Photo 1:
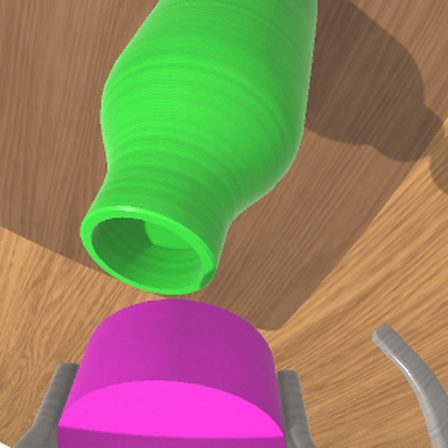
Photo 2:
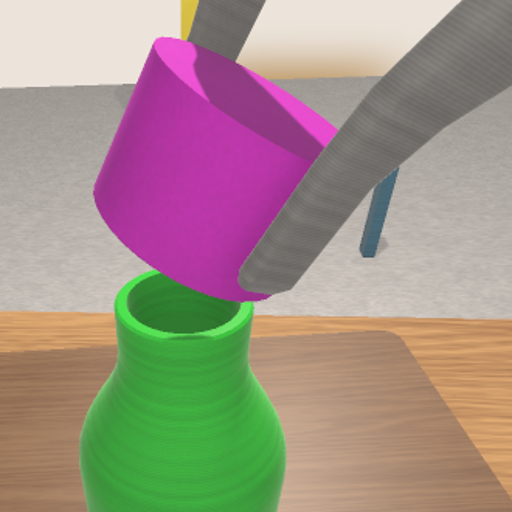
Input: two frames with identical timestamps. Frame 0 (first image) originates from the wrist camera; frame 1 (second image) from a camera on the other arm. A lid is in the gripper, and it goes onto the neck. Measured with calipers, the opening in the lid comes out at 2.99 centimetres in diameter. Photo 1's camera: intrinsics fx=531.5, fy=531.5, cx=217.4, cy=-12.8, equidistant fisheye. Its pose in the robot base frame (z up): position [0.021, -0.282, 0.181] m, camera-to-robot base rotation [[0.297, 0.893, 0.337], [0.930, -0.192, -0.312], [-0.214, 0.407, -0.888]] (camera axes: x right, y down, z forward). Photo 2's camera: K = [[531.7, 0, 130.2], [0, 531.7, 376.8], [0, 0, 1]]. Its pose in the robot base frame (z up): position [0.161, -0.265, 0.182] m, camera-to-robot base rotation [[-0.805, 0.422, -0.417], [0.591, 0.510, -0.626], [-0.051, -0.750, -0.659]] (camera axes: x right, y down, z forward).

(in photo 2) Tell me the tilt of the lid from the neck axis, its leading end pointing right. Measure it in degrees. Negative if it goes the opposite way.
-27
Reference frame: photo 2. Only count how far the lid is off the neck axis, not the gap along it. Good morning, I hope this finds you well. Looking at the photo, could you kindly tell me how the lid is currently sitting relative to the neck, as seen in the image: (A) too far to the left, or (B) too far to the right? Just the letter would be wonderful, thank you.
B
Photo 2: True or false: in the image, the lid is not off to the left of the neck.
True
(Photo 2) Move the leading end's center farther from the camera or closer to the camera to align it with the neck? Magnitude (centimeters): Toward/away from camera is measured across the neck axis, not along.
Farther, 1.35 cm
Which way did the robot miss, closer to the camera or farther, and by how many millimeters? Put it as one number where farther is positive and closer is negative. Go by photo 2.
-13.5 mm
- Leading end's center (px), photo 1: [179, 371]
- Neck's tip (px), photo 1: [145, 256]
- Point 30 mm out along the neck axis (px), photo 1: [93, 380]
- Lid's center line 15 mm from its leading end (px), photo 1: [173, 427]
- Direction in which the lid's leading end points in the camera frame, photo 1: [0.00, 0.00, 1.00]
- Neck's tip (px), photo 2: [183, 299]
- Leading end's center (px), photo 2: [189, 231]
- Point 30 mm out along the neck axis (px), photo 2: [185, 153]
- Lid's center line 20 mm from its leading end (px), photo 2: [258, 114]
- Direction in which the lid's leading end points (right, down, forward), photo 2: [-0.41, 0.65, 0.64]
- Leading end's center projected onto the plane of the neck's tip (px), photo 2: [187, 338]
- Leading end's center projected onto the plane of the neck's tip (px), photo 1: [206, 280]
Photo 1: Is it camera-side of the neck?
No.
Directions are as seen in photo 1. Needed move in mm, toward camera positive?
1.5 mm
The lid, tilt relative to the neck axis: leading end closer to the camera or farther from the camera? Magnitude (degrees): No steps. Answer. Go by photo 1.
Farther, 27 degrees
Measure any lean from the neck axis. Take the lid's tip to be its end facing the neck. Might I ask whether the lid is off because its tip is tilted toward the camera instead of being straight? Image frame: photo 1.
No
